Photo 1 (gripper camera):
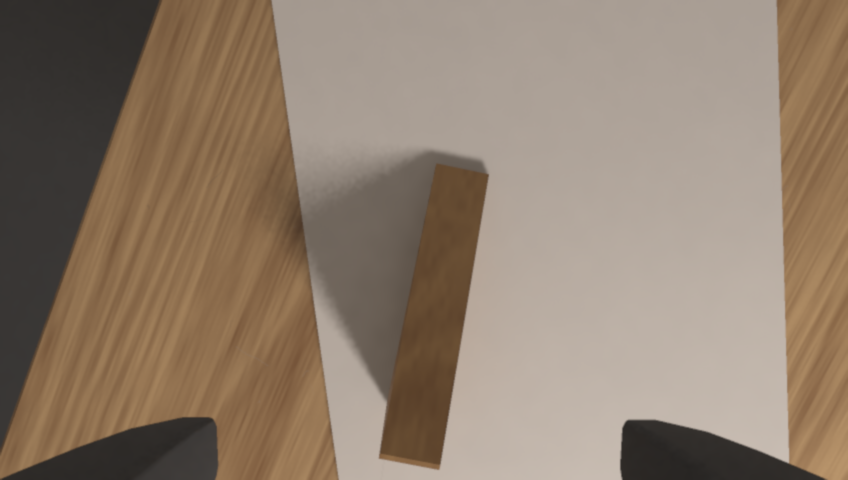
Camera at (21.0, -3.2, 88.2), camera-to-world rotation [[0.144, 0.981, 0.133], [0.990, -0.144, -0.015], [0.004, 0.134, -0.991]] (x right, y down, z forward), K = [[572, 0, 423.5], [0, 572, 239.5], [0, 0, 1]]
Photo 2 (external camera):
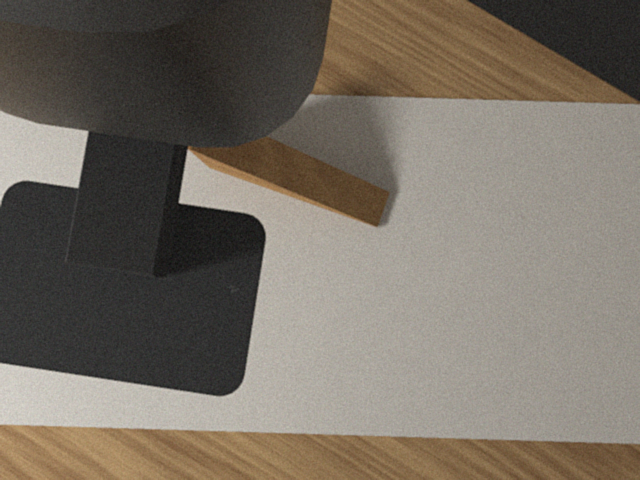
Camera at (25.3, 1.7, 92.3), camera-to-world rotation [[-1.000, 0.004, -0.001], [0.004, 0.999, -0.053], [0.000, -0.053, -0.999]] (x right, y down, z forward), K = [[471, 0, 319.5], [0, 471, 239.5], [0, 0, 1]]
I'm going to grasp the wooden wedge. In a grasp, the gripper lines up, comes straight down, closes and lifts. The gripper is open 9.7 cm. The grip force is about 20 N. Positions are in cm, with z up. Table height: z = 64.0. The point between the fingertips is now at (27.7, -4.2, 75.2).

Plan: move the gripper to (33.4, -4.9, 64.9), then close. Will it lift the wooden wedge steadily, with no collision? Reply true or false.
false
